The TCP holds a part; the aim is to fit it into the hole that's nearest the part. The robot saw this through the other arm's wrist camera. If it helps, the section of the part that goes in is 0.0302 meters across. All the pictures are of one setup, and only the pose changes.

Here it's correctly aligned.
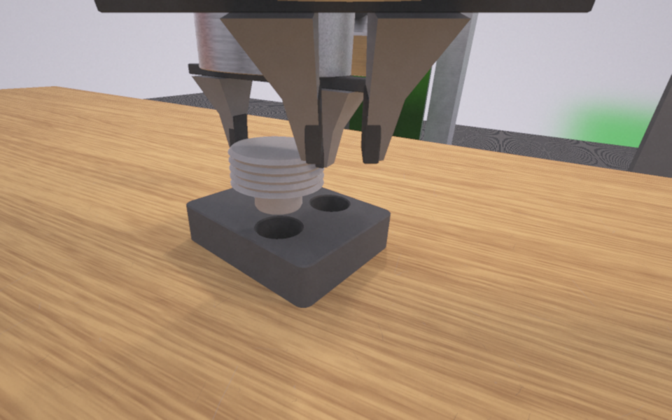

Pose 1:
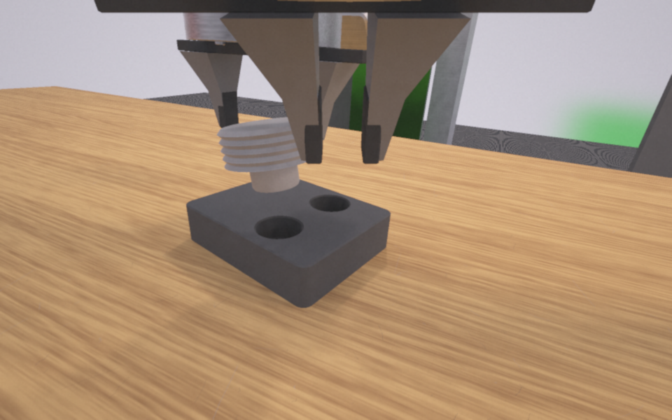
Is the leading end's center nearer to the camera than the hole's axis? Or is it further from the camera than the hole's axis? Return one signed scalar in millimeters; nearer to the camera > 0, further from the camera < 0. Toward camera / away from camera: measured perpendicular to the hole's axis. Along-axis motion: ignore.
-2.0
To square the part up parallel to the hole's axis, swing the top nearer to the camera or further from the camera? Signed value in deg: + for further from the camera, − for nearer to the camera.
-5

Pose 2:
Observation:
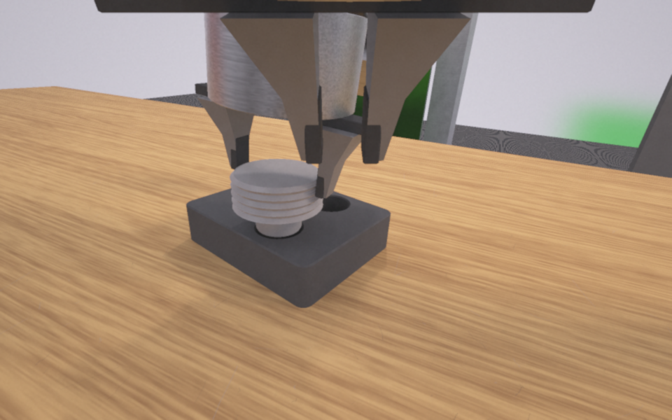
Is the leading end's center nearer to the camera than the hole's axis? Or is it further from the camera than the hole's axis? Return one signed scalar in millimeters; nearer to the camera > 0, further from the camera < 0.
-0.1
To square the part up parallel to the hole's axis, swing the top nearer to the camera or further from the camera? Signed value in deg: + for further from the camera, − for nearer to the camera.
0

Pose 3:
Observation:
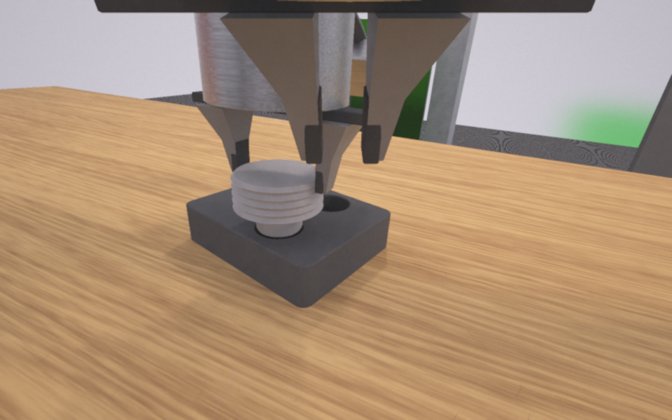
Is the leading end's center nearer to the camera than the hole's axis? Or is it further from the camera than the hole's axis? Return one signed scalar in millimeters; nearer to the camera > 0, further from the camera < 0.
0.1
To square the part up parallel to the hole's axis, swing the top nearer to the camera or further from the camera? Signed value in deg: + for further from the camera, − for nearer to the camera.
0

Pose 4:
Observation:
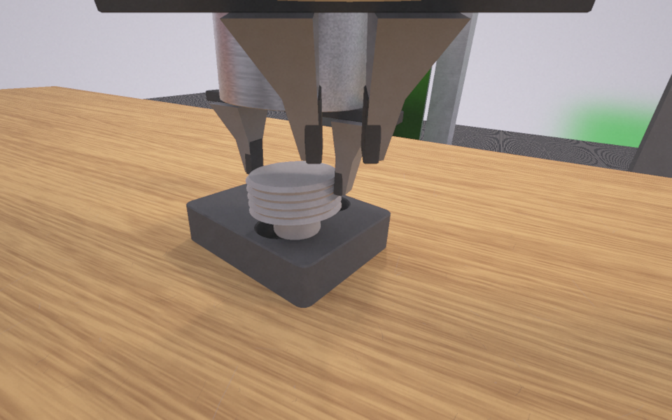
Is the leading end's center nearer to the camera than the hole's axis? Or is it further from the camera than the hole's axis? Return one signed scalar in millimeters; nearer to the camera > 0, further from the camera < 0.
8.0
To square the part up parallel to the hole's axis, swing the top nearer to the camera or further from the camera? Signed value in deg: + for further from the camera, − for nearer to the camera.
-3

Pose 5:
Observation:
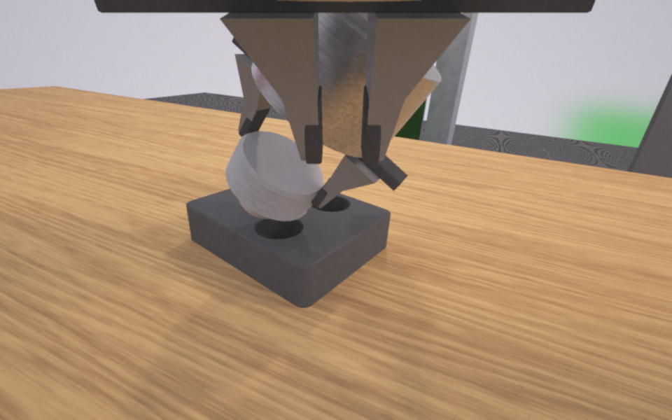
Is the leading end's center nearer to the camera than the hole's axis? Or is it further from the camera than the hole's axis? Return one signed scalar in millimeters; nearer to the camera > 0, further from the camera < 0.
-8.7
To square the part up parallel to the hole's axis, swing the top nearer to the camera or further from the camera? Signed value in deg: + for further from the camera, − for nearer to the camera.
22

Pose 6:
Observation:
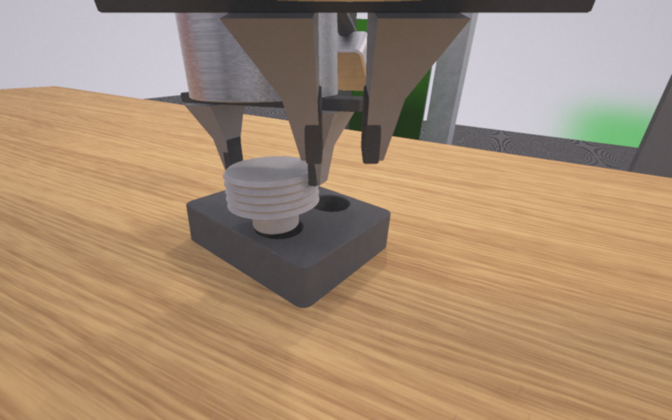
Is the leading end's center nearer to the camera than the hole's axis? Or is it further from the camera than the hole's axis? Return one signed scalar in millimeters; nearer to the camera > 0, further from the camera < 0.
2.5
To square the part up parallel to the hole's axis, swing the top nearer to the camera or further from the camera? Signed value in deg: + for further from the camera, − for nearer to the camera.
-2

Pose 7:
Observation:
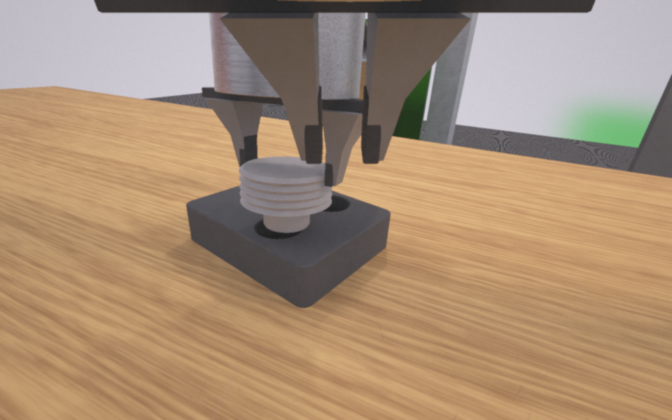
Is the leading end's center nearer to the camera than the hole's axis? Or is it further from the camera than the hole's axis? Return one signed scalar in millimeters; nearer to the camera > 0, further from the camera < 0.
3.4
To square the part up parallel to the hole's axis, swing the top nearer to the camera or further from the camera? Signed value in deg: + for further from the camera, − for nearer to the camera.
-4
